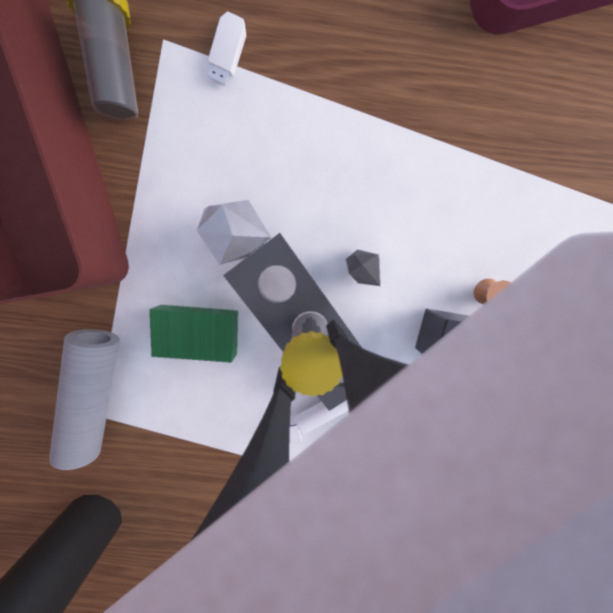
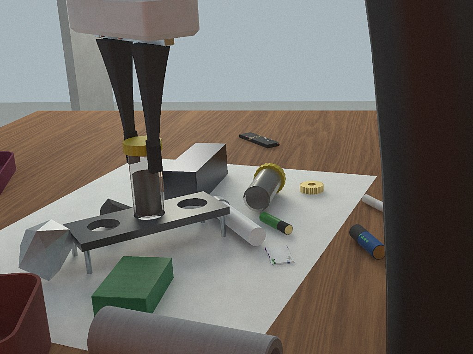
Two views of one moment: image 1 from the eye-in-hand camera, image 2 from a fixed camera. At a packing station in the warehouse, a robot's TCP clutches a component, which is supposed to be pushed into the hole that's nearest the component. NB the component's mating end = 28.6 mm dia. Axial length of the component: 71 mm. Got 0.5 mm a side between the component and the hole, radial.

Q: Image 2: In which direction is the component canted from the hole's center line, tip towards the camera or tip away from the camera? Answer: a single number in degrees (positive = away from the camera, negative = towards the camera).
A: 0

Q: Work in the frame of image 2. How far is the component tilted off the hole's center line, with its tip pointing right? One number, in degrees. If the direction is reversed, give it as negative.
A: 0
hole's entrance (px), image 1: [310, 329]
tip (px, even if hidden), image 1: [310, 329]
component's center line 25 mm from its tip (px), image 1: [311, 340]
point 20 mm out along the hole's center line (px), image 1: [310, 337]
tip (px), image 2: [149, 212]
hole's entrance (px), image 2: [149, 213]
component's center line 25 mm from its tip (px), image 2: [146, 187]
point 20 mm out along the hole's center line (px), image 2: [147, 194]
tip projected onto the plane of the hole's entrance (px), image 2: [149, 213]
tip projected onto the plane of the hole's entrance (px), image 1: [310, 329]
